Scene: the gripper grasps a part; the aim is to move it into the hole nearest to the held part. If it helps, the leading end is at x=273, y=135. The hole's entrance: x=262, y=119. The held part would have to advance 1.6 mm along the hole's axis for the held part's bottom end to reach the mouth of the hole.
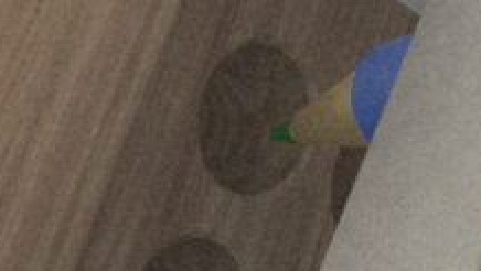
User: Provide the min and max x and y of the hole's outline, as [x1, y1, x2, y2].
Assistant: [203, 43, 314, 195]

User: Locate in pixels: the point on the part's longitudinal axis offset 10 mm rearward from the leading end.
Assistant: x=324, y=121

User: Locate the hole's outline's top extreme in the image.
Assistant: x=269, y=44

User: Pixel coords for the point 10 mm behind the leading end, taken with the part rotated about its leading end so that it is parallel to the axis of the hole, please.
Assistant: x=343, y=139

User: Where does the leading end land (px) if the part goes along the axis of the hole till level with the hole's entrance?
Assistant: x=263, y=135

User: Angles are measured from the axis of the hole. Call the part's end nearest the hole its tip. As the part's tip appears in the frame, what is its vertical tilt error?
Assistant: Tip tilted down

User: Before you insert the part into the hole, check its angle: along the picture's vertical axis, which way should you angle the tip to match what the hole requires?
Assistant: Up

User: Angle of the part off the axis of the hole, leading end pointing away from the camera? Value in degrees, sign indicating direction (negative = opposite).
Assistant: 14

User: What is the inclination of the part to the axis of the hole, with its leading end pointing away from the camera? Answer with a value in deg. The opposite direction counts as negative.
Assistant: 14
